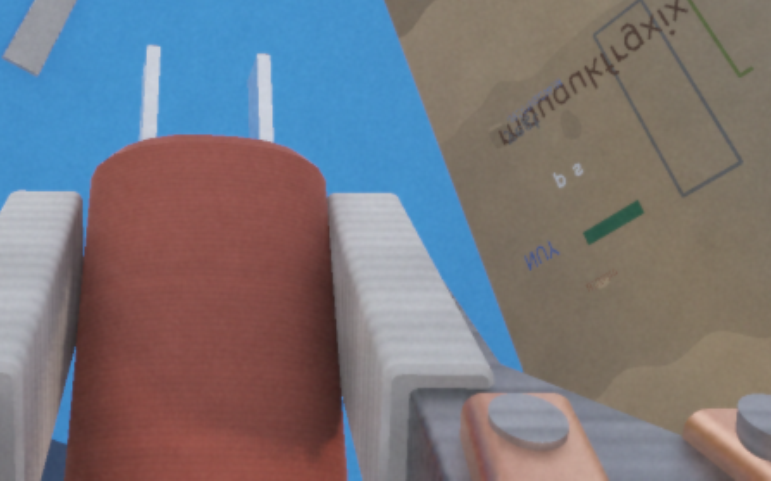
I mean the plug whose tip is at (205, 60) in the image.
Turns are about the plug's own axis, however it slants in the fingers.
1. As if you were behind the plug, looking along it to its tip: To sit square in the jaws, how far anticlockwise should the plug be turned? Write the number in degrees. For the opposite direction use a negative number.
8
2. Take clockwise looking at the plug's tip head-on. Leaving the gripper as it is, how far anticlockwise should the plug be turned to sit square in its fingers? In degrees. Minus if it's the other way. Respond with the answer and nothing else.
-8
